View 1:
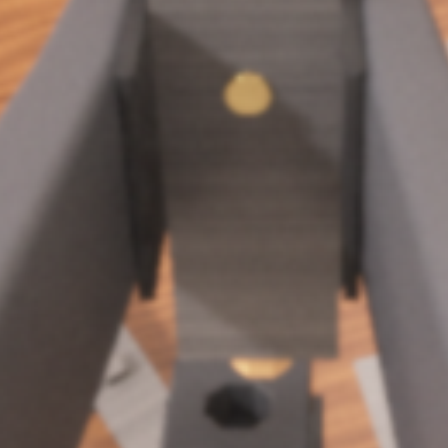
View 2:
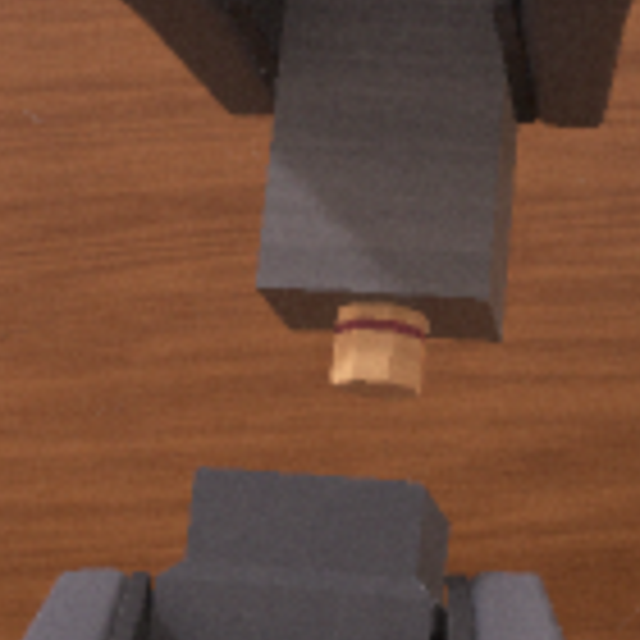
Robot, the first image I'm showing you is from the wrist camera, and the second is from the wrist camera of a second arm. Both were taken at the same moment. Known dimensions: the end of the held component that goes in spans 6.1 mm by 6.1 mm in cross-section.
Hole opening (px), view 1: [238, 404]
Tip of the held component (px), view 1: [262, 359]
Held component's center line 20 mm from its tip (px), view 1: [257, 211]
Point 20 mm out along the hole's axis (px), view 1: [232, 267]
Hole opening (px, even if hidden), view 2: [329, 492]
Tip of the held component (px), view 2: [376, 390]
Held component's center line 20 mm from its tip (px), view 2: [399, 130]
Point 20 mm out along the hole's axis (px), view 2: [354, 227]
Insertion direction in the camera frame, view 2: [-0.10, 0.99, -0.01]
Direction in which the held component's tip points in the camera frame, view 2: [-0.10, 0.99, -0.01]
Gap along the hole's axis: 0.76 cm
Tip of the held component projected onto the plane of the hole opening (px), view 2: [366, 494]
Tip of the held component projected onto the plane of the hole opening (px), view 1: [263, 408]

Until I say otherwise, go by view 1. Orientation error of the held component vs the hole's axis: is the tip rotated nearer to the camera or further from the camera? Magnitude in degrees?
0°
